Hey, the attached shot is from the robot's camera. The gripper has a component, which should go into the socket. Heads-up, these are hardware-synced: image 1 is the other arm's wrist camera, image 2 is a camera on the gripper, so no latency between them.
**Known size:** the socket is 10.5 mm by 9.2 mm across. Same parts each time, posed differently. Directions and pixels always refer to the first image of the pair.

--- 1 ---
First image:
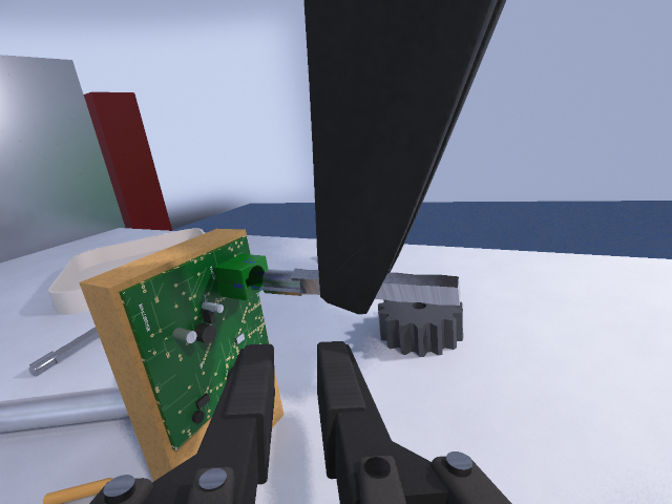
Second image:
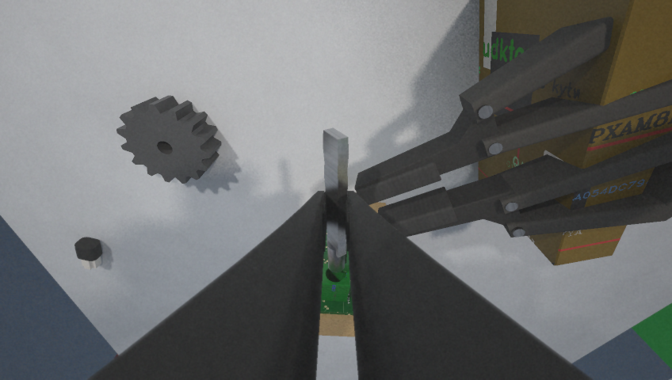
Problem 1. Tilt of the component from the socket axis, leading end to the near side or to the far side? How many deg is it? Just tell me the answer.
near side, 6°
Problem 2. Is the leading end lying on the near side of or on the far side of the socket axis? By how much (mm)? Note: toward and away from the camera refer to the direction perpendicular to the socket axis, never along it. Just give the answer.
0 mm
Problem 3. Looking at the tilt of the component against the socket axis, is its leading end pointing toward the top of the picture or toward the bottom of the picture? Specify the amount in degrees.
down, 3°
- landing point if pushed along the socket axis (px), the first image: (257, 278)

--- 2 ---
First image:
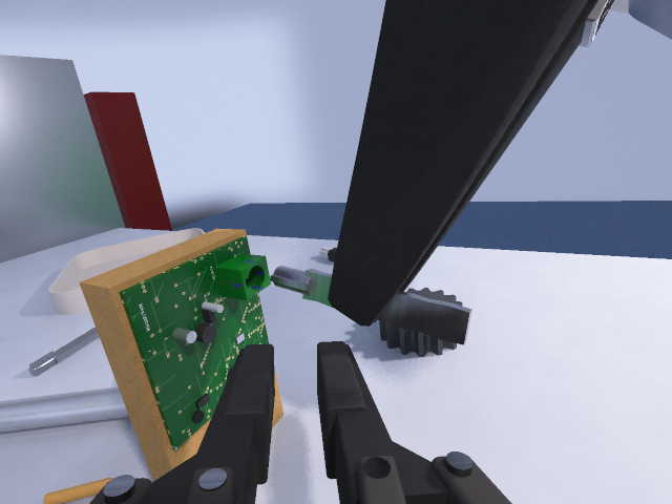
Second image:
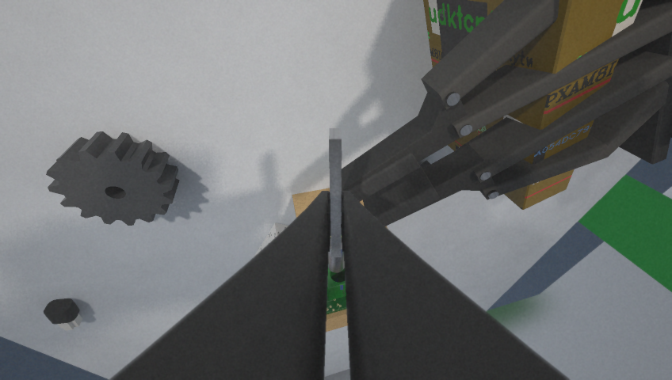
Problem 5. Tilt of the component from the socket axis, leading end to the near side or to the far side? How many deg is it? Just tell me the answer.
near side, 2°
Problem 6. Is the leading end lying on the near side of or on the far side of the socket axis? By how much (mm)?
far side, 1 mm
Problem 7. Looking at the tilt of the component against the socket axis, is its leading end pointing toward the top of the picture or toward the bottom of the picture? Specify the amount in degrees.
up, 7°
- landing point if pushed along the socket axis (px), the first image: (259, 273)

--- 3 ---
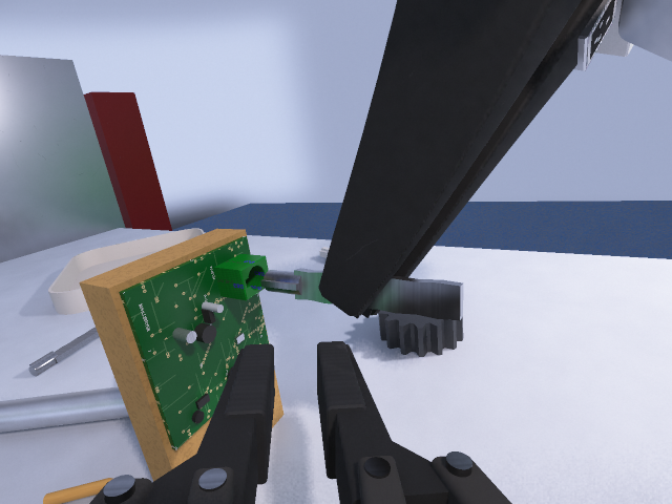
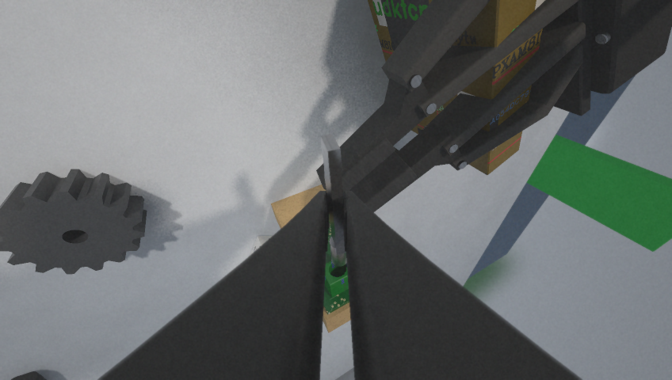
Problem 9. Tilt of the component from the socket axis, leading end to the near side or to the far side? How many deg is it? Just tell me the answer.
0°
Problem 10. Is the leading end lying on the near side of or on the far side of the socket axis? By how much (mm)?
near side, 2 mm
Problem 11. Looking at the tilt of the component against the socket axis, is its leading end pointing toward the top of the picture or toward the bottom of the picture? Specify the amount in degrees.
down, 1°
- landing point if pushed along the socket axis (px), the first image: (254, 278)

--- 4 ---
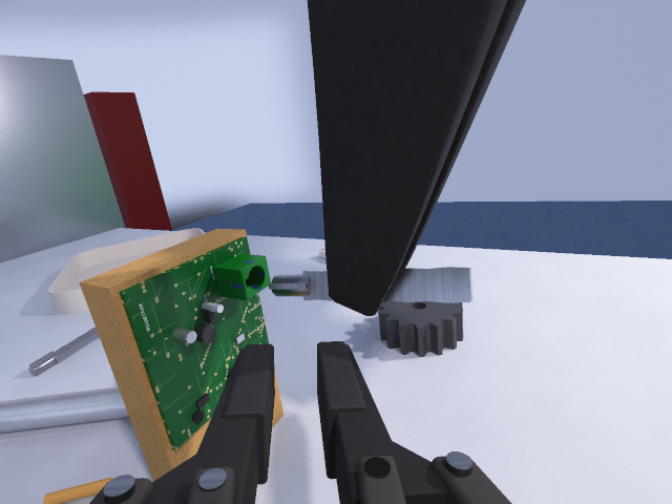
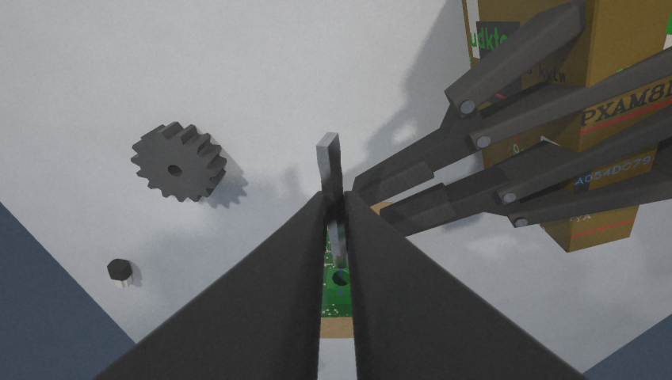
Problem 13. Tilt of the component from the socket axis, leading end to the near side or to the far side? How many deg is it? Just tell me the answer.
near side, 2°
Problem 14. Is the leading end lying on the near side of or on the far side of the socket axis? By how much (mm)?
far side, 1 mm
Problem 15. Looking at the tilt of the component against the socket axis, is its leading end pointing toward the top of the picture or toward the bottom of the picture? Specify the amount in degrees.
down, 6°
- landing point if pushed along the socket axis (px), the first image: (258, 283)
